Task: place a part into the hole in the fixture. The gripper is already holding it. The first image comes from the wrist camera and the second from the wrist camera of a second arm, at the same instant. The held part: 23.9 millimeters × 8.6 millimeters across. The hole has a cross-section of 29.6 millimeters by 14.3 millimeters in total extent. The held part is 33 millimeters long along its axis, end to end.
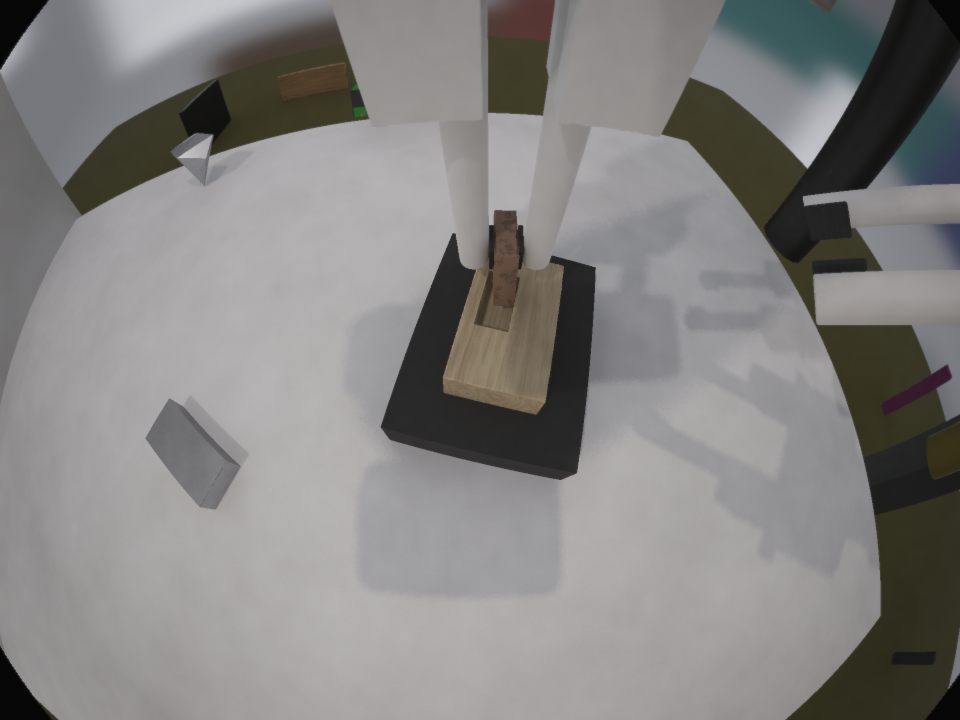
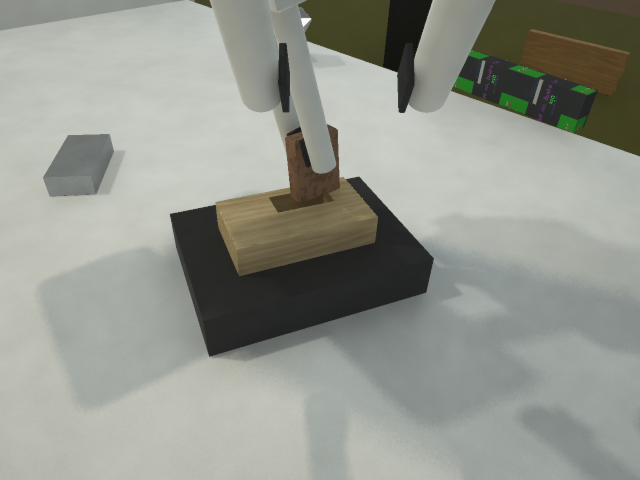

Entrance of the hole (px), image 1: (498, 299)
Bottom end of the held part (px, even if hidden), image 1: (503, 283)
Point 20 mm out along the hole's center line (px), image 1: (504, 269)
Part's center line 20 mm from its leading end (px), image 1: (504, 253)
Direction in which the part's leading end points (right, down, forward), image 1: [0.00, 0.41, 0.91]
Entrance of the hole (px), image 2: (301, 199)
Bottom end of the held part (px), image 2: (315, 193)
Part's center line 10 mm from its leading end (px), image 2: (314, 175)
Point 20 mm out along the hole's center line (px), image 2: (301, 163)
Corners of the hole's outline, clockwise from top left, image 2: (268, 197), (323, 186), (334, 200), (278, 212)
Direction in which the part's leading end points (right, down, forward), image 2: [0.06, 0.82, 0.57]
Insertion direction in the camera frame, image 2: [-0.03, 0.79, 0.62]
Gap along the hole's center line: 2.0 mm
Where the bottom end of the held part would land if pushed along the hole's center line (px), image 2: (315, 196)
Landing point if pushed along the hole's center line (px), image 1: (502, 286)
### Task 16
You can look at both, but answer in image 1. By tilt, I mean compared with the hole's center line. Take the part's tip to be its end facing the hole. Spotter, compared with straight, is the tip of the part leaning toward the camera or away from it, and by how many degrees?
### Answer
Away from the camera, 3°
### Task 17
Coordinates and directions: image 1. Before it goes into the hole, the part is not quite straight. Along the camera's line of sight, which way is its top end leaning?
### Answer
Toward the camera
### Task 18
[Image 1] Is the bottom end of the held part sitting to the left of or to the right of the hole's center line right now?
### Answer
Right
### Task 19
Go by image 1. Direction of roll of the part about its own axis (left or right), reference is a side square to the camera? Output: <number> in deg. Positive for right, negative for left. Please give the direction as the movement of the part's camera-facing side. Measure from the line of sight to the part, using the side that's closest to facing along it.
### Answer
3
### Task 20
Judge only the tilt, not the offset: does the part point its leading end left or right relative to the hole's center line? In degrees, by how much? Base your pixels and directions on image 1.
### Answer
5 degrees right
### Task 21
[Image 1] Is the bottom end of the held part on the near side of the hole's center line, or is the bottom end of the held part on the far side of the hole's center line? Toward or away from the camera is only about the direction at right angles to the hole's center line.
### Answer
Far side
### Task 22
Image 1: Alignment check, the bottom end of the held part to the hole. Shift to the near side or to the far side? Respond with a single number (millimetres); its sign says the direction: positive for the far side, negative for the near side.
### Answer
-7.4
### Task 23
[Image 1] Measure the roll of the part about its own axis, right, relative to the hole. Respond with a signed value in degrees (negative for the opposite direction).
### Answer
12
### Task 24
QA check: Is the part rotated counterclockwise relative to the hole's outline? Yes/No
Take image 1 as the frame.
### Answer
Yes
